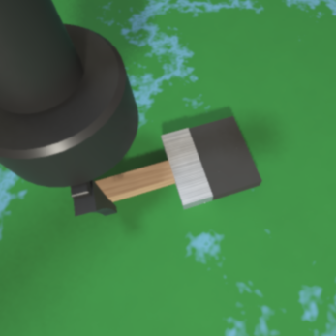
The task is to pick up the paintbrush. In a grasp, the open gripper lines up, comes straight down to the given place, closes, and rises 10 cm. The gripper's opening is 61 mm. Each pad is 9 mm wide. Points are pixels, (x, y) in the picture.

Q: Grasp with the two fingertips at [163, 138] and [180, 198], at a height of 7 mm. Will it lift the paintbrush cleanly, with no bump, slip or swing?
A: No.
